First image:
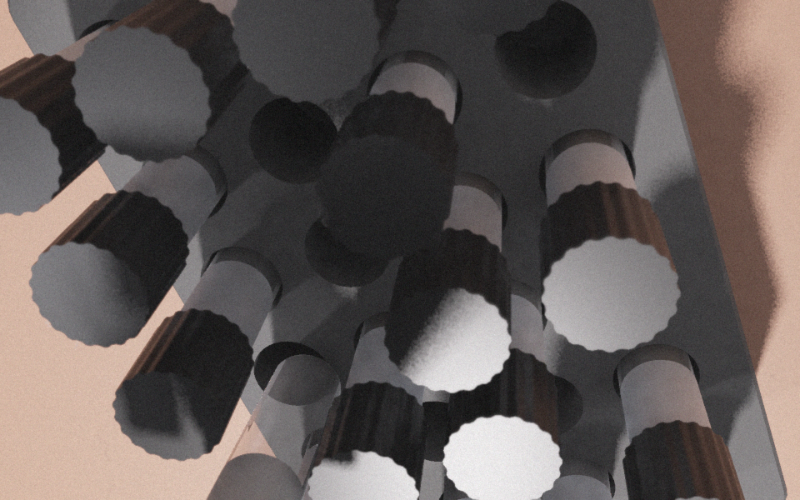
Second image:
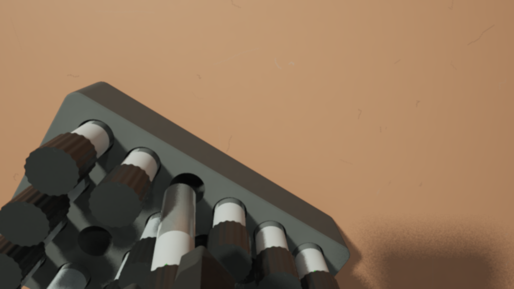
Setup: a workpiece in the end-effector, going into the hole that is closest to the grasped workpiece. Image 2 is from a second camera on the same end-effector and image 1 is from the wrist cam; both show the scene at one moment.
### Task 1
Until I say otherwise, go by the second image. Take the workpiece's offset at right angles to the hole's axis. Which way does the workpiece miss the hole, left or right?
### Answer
left
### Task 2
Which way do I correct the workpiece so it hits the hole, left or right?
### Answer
right
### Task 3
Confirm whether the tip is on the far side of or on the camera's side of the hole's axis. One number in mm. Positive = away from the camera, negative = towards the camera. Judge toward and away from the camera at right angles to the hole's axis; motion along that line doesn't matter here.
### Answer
+2.5
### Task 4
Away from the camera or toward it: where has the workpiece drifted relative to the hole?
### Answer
Away from it
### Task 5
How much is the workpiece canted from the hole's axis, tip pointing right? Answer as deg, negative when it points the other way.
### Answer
-7
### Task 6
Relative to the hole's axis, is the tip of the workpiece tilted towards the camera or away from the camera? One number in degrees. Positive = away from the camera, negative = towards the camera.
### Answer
-5
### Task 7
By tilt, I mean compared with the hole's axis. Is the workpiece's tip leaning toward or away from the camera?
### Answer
It's leaning toward the camera.
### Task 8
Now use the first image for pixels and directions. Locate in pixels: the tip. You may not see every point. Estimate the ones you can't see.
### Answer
(307, 383)
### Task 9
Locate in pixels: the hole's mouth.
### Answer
(292, 374)
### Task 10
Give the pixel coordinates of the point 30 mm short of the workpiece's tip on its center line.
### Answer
(261, 488)
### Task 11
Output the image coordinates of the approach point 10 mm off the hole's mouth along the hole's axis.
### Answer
(278, 410)
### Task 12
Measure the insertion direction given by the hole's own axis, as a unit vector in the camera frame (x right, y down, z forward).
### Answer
[0.12, -0.48, 0.87]
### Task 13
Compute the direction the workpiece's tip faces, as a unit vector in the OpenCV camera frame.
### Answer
[0.12, -0.35, 0.93]
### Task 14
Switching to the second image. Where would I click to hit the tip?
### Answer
(179, 195)
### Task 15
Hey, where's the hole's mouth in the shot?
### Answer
(187, 189)
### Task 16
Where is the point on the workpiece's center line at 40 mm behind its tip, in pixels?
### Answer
(173, 267)
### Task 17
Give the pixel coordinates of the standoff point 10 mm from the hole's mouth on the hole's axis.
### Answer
(184, 200)
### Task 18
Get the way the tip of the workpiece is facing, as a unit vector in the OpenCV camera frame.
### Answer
[-0.14, -0.40, 0.90]
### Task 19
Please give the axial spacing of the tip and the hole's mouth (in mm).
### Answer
2.1 mm
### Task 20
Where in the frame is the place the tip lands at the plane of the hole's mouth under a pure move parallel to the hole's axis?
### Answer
(180, 193)
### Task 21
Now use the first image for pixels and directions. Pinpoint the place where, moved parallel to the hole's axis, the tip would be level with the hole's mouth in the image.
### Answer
(310, 375)
